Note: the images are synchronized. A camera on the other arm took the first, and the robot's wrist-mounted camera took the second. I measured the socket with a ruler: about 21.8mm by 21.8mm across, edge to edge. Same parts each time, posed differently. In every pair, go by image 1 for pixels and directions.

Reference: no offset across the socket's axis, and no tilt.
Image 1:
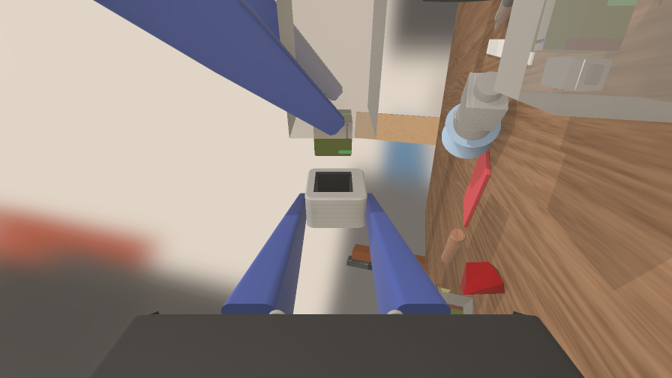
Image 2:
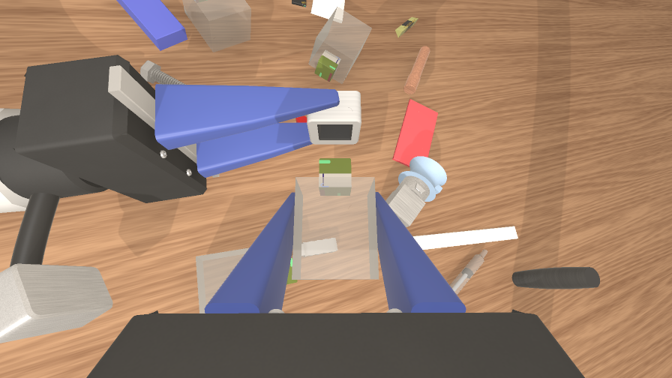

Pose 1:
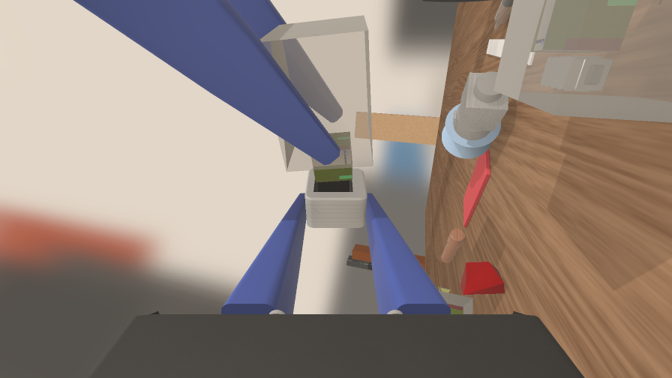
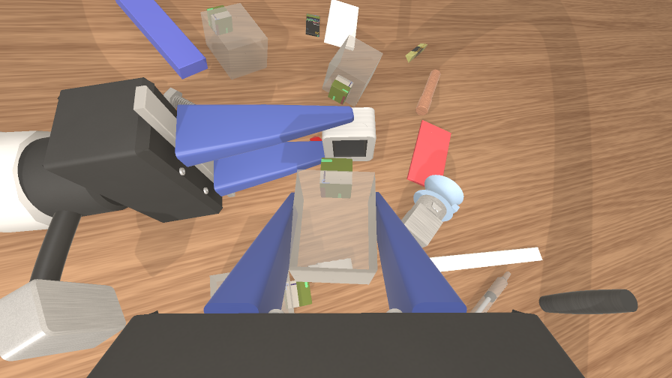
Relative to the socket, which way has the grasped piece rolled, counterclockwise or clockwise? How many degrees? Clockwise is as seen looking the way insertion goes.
Clockwise, 2°

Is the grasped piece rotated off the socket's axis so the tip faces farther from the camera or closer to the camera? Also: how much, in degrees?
Farther, 2°

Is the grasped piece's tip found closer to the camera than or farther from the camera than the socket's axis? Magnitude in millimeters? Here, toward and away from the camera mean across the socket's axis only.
Closer, 9.2 mm

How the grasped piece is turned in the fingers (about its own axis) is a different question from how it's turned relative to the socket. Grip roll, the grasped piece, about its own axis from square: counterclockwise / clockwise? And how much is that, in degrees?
0°

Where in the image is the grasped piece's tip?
(334, 171)

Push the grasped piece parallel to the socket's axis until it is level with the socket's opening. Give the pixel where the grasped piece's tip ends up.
(334, 189)

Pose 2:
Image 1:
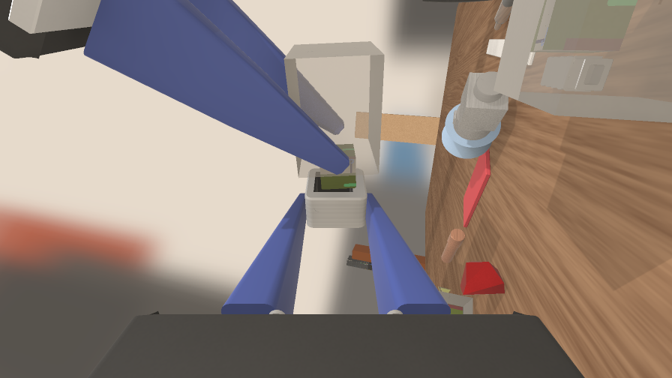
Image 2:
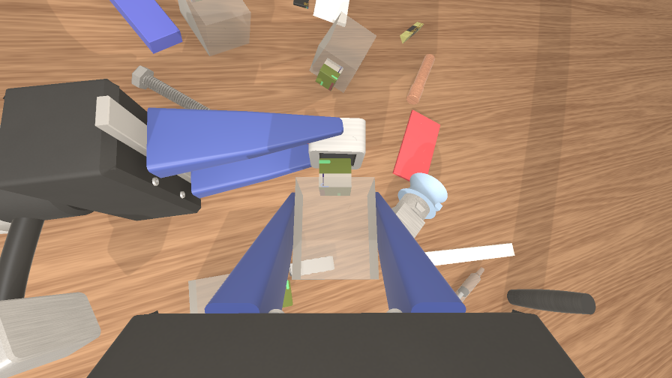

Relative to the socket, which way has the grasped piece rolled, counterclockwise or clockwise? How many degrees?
Counterclockwise, 2°

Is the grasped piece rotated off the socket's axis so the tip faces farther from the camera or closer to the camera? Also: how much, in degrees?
Closer, 1°

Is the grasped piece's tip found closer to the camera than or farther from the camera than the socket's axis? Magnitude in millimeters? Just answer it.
Closer, 1.4 mm

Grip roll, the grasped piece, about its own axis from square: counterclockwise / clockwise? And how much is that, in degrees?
0°

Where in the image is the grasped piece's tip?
(338, 180)

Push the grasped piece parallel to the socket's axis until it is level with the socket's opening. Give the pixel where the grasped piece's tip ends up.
(338, 182)

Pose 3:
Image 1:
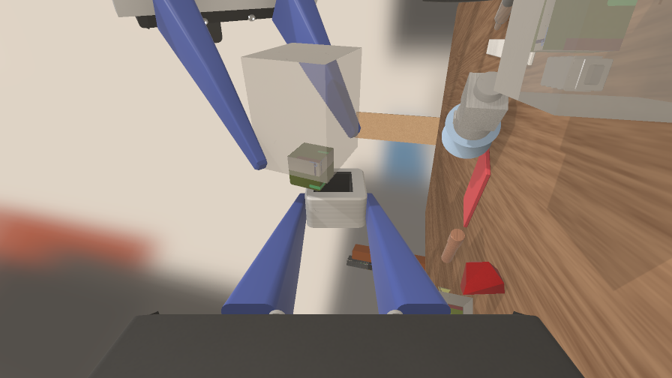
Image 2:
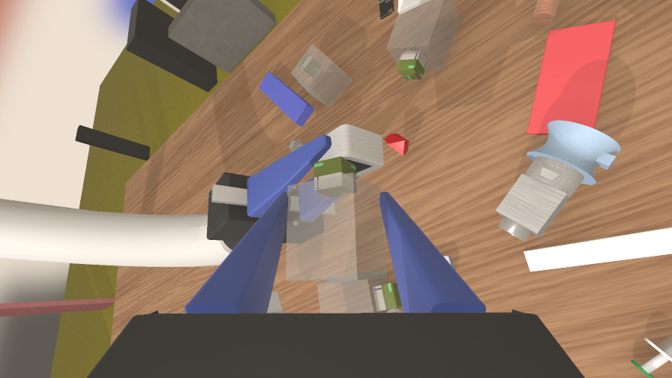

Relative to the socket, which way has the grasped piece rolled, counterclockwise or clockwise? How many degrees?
Clockwise, 23°

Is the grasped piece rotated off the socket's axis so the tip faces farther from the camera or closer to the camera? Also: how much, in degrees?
0°

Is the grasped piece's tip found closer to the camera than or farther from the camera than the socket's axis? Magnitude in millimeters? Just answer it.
Farther, 2.2 mm

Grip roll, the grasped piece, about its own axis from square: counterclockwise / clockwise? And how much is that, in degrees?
Counterclockwise, 30°

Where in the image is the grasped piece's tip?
(312, 179)

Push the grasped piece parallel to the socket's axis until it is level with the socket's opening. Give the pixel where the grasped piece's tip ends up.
(312, 180)

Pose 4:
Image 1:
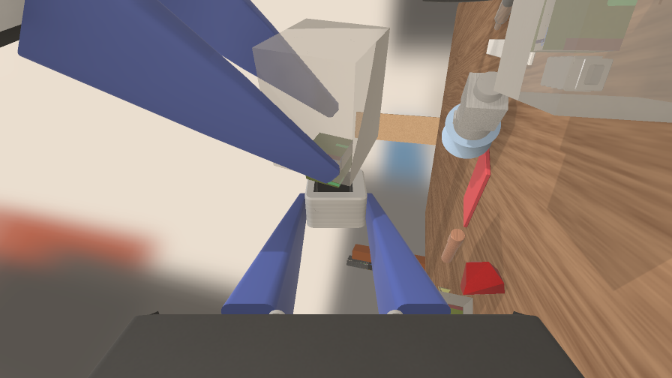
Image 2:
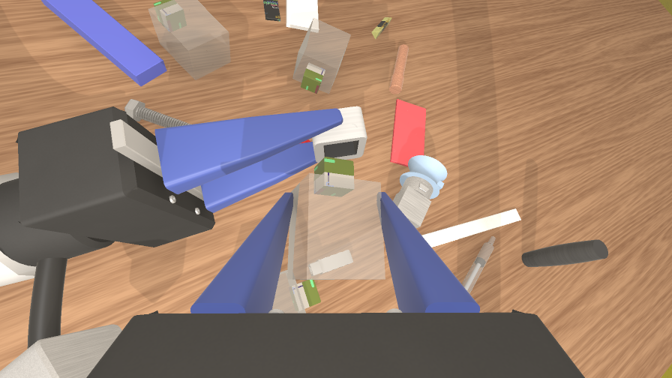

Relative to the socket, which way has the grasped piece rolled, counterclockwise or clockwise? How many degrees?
Clockwise, 22°

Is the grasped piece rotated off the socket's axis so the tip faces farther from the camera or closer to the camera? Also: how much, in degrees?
Farther, 9°

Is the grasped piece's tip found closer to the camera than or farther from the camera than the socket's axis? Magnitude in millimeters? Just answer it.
Closer, 6.9 mm

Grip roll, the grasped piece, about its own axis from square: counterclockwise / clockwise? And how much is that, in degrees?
Clockwise, 22°

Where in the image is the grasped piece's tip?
(329, 173)

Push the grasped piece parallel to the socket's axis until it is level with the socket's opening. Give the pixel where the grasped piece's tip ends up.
(329, 187)
